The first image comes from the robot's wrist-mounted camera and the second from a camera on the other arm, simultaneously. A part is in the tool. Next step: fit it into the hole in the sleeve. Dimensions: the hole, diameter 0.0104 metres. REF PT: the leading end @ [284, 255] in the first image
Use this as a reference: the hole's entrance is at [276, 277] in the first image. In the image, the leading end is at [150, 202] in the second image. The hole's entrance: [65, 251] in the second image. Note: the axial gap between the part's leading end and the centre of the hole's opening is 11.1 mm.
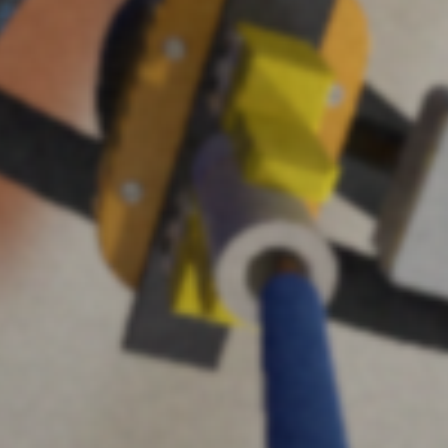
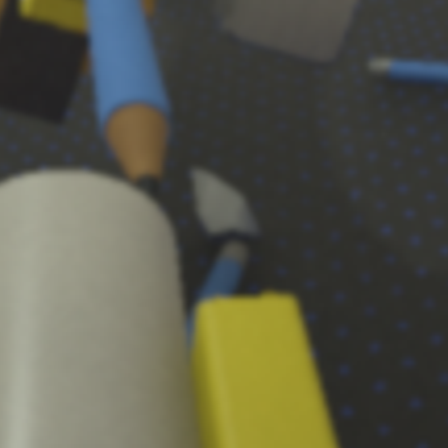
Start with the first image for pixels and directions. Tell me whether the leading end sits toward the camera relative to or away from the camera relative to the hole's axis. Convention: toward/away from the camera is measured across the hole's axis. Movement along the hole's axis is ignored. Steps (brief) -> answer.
The first image: leading end at [284, 255], hole at [276, 277]
The second image: leading end at [150, 202], hole at [65, 251]
Let g be the gap along the axis, d the offset away from the first image's camera, and s the offset to the right in the first image
s ≈ 2.3 mm
In the first image it looks -2.7 mm out along the axis: 0.44 g + 0.9 d - 0.01 s = -2.7
In the second image it looks 5.2 mm out along the axis: 0.68 g + 0.43 d + 0.6 s = 5.2
Solving: g = 10.9 mm, d = -8.3 mm
Final answer: Toward

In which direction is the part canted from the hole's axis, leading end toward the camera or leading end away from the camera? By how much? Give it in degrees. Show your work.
Leading end at [284, 255]
30 mm back along its center line: [295, 355]
If it were straight, that would be at [326, 354]
The difference has a component of 8.7 px toward the camera
At about 7.26 px/mm, that's 8.7 / 7.26 = 1.2 mm
Its rear end leans asin(1.2 / 30) = 2° that way, so its leading end points away from the camera
Final answer: 2 degrees away

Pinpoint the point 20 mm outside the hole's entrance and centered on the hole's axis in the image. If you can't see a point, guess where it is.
[299, 336]

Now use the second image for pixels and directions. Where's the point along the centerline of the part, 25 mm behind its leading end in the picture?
[130, 95]

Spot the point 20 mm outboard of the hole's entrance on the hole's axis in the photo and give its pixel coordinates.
[69, 128]

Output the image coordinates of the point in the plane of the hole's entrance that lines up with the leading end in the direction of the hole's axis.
[157, 275]

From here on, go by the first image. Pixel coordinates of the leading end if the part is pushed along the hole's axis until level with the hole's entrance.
[273, 226]
